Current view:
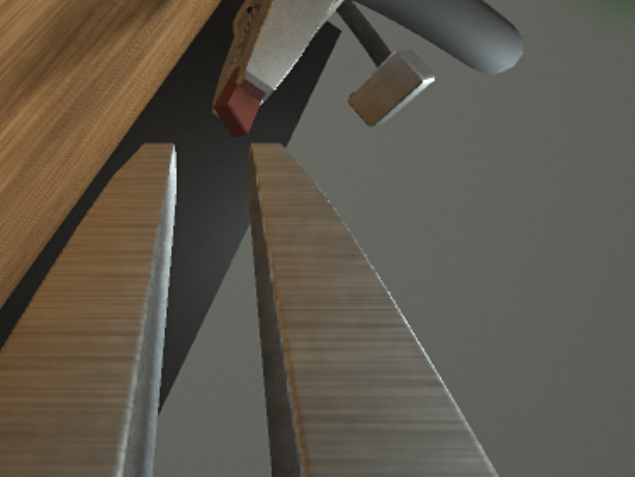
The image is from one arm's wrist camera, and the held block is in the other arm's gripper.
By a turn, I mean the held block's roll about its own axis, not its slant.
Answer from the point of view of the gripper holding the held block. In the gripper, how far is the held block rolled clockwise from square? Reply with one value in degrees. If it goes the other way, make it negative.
-28
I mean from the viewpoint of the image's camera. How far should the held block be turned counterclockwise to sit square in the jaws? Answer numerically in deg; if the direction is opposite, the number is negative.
28
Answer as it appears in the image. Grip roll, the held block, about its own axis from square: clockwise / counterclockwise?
Clockwise
